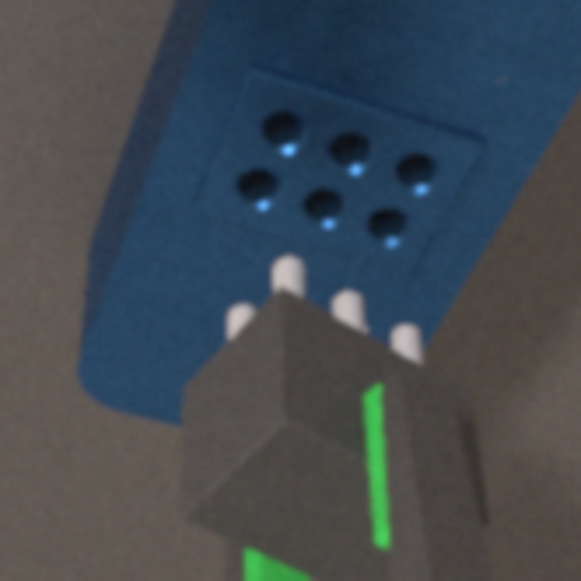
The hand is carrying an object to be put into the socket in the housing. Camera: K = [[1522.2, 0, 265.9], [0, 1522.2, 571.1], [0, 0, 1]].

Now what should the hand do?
Roll the object 16° anticlockwise, as seen from its rear end. Move the object 2 mm to the right and 6 mm nearer to the camera. Then slide it straight in.
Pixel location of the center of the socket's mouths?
x=336, y=180
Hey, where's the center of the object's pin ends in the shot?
x=325, y=326
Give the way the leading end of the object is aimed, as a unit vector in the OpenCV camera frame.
[-0.01, -0.78, 0.62]
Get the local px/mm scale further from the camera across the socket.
7.3
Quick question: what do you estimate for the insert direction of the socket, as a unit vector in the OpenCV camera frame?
[-0.01, -0.78, 0.63]
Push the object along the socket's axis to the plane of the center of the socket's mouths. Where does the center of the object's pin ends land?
x=319, y=221
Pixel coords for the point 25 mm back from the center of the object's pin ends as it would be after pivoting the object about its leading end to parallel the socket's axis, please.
x=334, y=499
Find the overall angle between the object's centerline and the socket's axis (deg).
0°
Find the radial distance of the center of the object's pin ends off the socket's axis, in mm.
6 mm
